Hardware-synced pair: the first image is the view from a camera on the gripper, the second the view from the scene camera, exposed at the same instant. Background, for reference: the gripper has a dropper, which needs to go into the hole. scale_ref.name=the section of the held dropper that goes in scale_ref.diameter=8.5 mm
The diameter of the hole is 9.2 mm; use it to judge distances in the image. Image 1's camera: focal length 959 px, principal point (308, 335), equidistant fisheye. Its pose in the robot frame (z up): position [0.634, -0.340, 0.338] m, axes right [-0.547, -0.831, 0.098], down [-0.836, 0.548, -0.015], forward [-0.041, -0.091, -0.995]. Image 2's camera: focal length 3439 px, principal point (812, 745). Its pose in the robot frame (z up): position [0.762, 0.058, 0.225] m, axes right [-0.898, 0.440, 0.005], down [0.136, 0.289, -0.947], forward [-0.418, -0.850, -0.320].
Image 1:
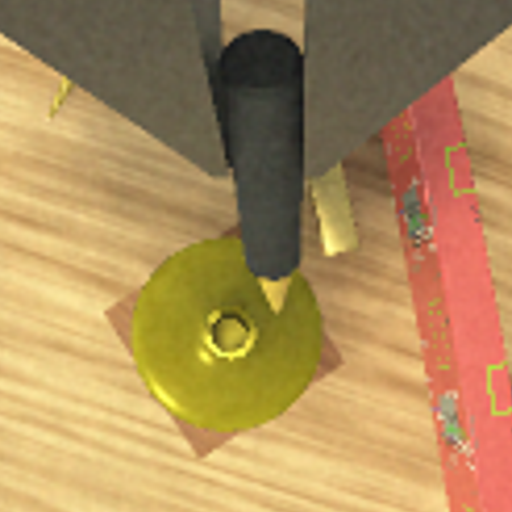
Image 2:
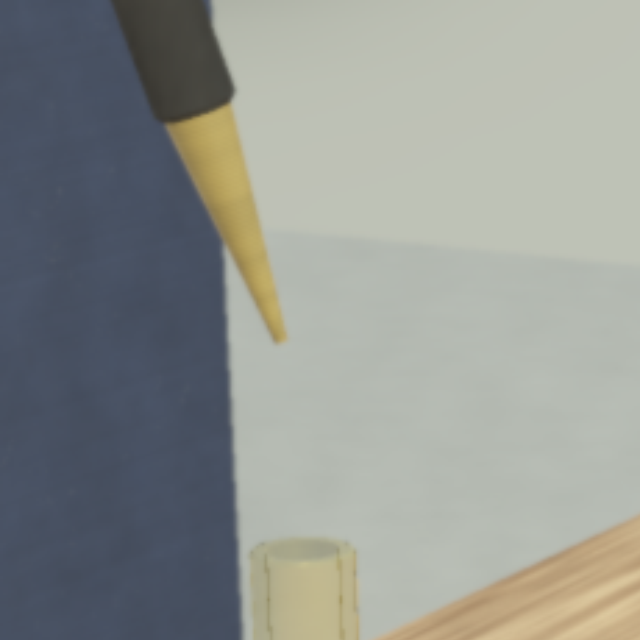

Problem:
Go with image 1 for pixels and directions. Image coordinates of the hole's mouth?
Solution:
(229, 331)
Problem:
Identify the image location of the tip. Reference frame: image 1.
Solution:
(276, 309)
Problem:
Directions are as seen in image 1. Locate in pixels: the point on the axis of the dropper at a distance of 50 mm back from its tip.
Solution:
(270, 210)
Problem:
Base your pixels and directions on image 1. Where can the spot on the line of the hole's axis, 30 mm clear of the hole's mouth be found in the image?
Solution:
(231, 328)
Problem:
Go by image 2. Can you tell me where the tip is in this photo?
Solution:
(281, 341)
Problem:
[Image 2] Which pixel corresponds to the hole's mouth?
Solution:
(302, 549)
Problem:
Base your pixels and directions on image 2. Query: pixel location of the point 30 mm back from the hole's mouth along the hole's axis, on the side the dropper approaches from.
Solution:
(292, 313)
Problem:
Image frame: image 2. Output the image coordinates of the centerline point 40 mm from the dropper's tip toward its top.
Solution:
(170, 36)
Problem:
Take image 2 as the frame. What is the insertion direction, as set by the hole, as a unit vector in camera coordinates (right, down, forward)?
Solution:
[-0.01, 0.95, 0.32]
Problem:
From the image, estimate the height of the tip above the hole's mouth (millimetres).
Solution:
24.3 mm
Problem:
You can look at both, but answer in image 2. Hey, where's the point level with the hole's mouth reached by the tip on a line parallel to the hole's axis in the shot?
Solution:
(289, 528)
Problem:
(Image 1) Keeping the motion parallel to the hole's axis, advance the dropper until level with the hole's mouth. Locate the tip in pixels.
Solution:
(270, 313)
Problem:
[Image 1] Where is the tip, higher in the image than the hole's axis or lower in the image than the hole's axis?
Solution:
Higher
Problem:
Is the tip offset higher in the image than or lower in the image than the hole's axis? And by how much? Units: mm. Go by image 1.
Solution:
Higher, 4.3 mm
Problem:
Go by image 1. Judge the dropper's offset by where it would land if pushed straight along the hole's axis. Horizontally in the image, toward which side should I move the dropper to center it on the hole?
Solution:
The left.
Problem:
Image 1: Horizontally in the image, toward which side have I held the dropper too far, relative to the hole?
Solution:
The right.
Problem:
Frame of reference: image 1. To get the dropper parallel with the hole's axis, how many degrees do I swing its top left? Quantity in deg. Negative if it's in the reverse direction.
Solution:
-5
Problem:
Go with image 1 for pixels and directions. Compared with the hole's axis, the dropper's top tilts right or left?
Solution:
Left
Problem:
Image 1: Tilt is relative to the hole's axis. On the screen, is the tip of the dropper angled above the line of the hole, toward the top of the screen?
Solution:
No
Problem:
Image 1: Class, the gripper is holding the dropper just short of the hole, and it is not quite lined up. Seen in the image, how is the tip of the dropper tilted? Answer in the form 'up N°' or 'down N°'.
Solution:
down 16°
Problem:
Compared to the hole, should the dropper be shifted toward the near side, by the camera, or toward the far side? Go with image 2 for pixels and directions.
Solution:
Toward the near side, 10.5 mm.
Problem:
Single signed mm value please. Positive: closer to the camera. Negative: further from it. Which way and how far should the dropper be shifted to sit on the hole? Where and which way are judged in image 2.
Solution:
10.5
